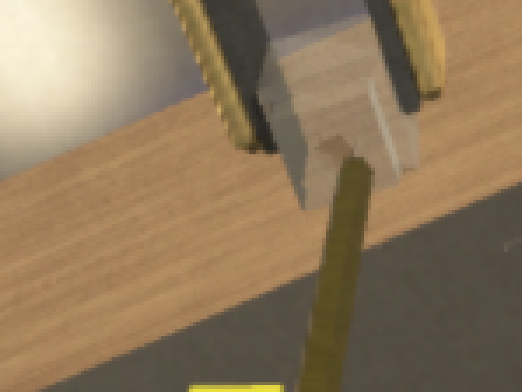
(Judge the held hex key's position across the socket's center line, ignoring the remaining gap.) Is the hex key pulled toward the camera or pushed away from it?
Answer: pulled
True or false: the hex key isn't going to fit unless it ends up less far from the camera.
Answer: False
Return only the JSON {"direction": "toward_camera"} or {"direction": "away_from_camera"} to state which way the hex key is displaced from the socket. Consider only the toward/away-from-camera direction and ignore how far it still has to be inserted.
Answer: {"direction": "toward_camera"}
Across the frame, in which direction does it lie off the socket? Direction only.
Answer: right
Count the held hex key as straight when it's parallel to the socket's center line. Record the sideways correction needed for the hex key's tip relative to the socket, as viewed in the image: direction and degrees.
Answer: Left, 2°
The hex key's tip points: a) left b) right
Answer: b
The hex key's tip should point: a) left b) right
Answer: a
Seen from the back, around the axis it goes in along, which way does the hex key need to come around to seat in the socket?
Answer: Counterclockwise
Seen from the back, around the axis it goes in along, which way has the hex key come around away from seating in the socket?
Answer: Clockwise
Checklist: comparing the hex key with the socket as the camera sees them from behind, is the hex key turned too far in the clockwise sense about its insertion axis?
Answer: Yes
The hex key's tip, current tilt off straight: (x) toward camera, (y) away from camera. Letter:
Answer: x
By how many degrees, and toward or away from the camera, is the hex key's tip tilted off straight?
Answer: 3 degrees, toward the camera.
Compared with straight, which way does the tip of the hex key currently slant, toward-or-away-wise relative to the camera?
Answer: Toward the camera
